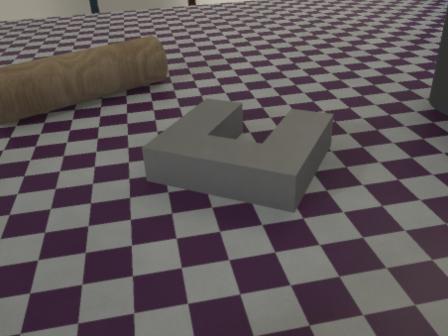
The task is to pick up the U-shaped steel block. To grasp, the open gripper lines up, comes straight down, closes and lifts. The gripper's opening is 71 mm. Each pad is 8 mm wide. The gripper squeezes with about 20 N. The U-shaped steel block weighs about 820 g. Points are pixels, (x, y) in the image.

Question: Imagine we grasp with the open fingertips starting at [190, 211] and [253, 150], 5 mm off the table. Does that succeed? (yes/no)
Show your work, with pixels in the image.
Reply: Way in: clear.
The fingers overlap it by 17 mm from their tips.
Width at the pads: 26 mm
Once gripped, the pads press on it head-on.
Weight: about 820 g
Center of mass: [240, 149], 23 mm horizontally from the middle of where it's gripped
The pads can hold that.
Answer: yes
